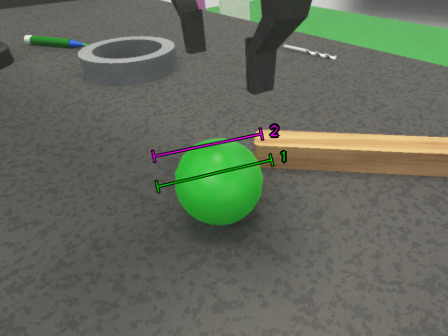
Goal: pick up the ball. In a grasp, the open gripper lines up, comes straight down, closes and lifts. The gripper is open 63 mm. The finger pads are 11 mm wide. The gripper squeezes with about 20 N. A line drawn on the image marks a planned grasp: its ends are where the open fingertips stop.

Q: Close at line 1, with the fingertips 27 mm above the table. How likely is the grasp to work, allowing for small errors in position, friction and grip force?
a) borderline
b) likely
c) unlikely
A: b
